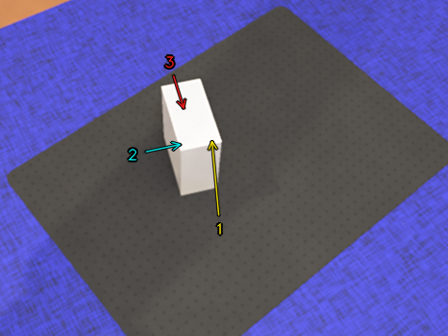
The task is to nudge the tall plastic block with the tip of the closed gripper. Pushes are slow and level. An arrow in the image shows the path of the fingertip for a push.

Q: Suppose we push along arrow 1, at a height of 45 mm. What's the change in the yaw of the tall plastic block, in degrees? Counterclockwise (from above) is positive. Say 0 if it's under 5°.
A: 31
